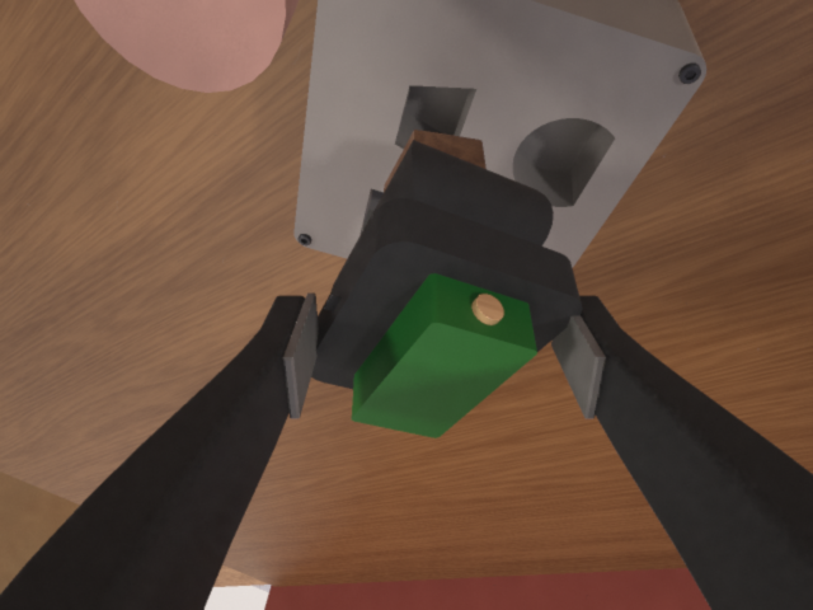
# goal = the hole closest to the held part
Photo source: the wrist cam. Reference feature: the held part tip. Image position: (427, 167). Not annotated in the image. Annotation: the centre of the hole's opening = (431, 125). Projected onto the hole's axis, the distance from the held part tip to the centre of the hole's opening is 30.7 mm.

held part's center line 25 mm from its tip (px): (429, 220)
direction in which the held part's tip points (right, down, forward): [0.00, -0.78, 0.63]
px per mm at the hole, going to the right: 2.7
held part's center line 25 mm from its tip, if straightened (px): (416, 217)
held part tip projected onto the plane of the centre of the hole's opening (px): (438, 117)
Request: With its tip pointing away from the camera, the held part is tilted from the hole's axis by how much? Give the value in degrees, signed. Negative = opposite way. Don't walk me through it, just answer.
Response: -1
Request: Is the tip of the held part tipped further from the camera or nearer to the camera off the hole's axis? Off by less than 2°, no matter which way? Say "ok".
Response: ok
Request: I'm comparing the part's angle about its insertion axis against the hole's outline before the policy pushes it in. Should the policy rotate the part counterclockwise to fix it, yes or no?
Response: Yes.
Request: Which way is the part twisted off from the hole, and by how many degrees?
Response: Clockwise, 12°
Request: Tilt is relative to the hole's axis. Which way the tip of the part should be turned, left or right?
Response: It should be turned to the right.
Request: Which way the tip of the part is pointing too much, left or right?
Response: It points too much to the left.
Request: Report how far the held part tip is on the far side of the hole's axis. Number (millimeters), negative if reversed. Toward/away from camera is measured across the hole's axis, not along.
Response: -3.7
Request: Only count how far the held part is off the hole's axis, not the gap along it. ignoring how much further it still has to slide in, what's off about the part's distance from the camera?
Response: it's too close
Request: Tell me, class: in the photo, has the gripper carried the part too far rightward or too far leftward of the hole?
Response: It has carried it too far rightward.
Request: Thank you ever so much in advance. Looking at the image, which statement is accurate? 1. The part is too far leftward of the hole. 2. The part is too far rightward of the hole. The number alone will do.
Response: 2
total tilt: 9°
